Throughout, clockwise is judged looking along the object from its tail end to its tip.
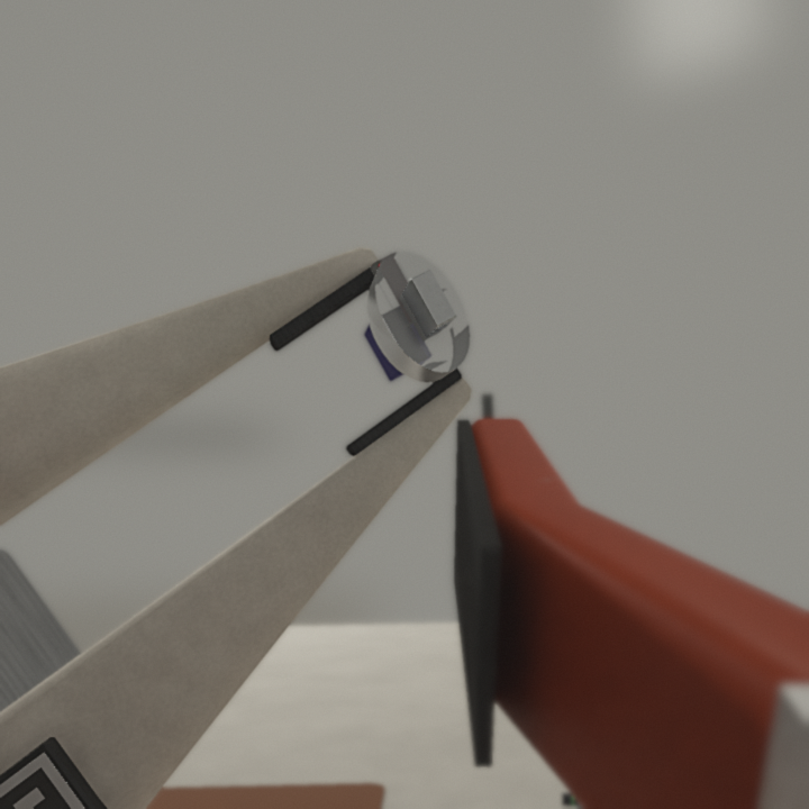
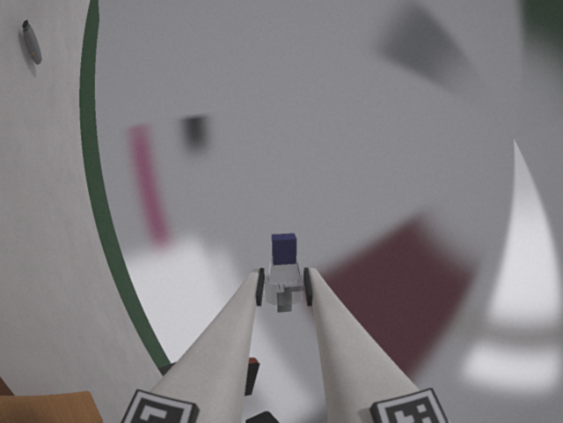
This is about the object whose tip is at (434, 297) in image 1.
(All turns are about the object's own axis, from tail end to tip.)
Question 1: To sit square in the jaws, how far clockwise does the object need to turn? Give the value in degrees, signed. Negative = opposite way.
6.9
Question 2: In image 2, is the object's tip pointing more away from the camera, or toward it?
Away
